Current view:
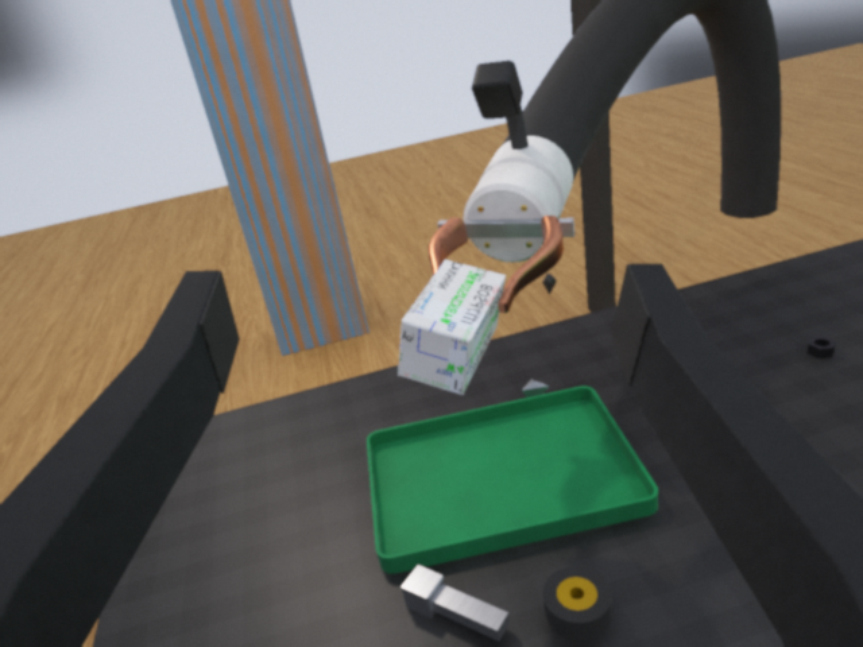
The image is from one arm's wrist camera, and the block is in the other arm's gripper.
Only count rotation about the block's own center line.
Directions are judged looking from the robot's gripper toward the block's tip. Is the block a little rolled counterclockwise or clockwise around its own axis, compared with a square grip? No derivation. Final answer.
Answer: Counterclockwise
